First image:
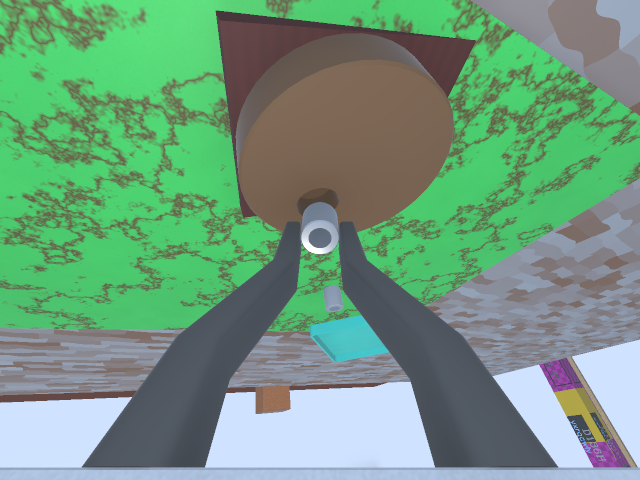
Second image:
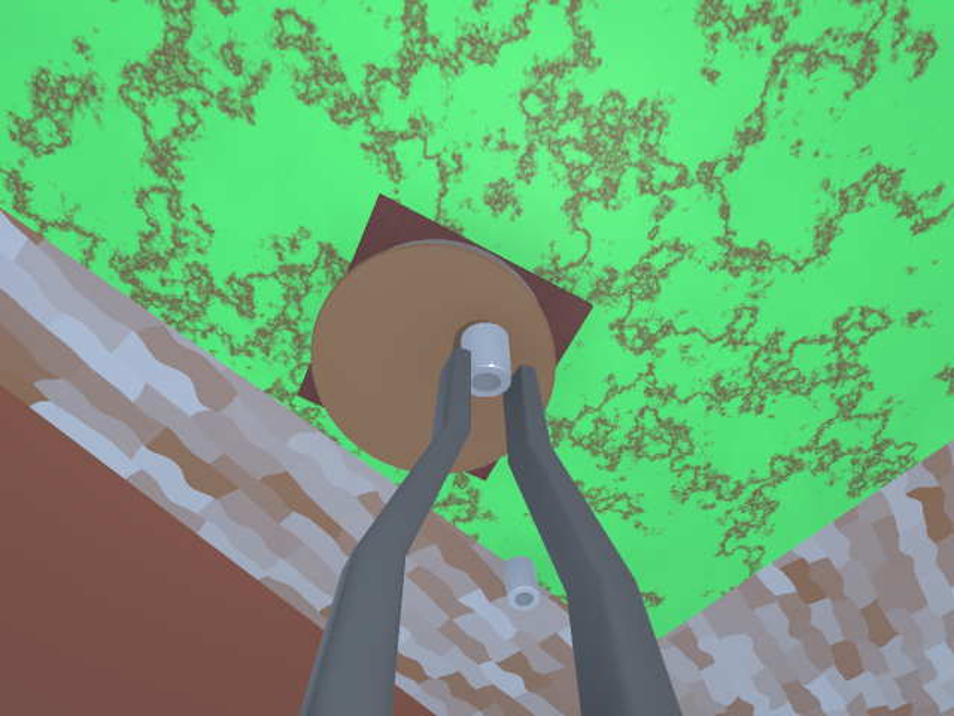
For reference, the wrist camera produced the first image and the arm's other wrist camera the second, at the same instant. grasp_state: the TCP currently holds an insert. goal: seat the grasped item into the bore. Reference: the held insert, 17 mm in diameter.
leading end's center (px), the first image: x=320, y=218
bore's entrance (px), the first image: x=317, y=203
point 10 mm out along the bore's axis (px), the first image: x=322, y=219
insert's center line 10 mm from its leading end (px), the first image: x=320, y=227
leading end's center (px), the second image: x=484, y=339
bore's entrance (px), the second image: x=480, y=347
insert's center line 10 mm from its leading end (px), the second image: x=485, y=360
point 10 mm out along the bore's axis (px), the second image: x=479, y=355
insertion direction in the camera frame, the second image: [0.03, -0.33, 0.94]
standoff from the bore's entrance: 5.2 mm
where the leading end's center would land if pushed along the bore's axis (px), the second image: x=484, y=335
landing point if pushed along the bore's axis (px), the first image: x=317, y=210
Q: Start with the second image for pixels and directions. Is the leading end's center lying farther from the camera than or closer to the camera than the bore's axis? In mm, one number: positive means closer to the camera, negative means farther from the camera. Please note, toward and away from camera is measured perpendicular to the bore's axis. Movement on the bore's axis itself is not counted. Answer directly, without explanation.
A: 4.6
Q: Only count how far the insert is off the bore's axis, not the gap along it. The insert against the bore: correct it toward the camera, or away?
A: away
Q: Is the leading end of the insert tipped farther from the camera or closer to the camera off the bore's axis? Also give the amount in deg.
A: 29 degrees closer
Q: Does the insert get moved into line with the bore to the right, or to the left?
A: left
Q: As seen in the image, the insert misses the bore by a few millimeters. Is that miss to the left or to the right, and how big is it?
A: To the right, 1.5 mm
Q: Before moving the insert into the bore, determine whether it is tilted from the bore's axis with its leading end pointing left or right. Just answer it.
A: left
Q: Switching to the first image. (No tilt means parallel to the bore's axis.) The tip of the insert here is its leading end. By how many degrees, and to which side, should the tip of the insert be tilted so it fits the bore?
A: 6° to the left
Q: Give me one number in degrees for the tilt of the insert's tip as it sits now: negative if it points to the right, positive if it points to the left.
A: -6°
